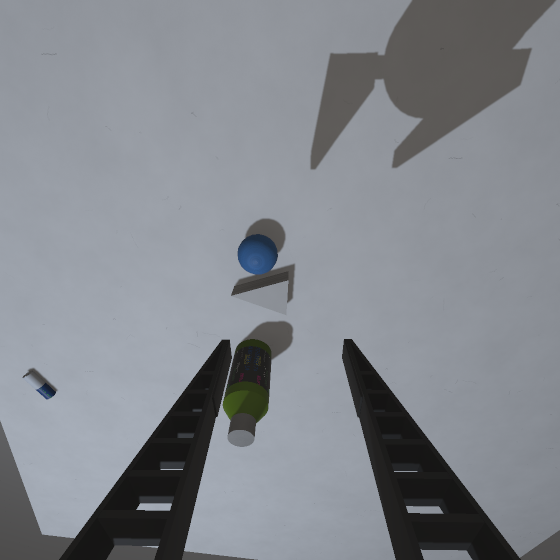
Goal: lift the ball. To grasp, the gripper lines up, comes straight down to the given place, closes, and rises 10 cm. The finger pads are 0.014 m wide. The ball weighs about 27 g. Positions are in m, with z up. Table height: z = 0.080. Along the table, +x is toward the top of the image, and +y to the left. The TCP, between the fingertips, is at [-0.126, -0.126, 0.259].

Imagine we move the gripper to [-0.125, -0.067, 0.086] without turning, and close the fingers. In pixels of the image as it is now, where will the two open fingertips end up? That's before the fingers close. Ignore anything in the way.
[206, 246] and [263, 245]

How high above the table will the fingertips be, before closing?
0.006 m

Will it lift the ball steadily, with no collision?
No.
